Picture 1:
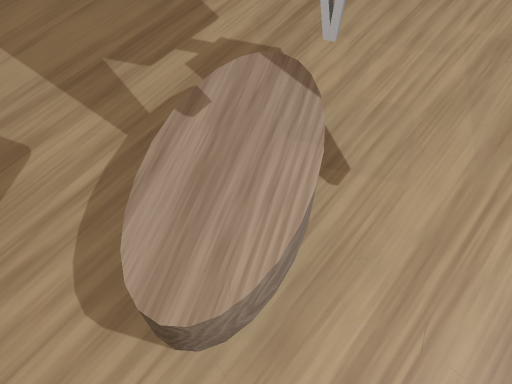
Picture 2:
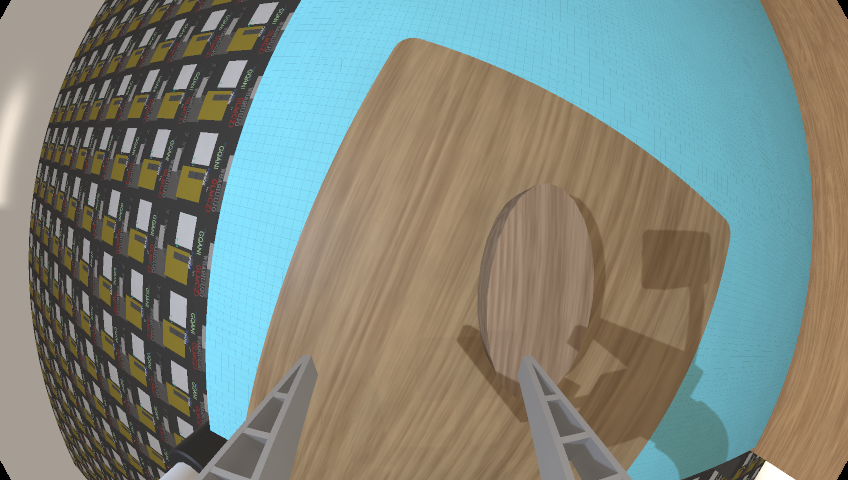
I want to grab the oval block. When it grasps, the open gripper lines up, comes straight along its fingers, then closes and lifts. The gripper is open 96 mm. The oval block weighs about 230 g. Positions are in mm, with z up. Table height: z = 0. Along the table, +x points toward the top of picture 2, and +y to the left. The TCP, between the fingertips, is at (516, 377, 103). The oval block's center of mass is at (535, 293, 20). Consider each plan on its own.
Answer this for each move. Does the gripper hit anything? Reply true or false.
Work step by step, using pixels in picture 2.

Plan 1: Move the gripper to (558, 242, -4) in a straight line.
Path of the gripper's tip: (416, 370) to (579, 259)
Height above the table: 103 mm to -4 mm
After 121 mm, a finger hits the oval block at (484, 294).
Answer: true

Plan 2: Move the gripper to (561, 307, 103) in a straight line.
Path of the gripper's tip: (416, 370) to (570, 268)
Height above the table: 103 mm to 103 mm
Nothing is in the way.
Answer: false

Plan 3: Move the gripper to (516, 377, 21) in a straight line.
Path of the gripper's tip: (416, 370) to (420, 322)
Height above the table: 103 mm to 21 mm
After 61 mm, a finger hits the oval block at (495, 336).
Answer: true

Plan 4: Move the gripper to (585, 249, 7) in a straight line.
Path of the gripper's tip: (416, 370) to (578, 227)
Height above the table: 103 mm to 7 mm
After 128 mm, a finger hits the oval block at (491, 271).
Answer: true
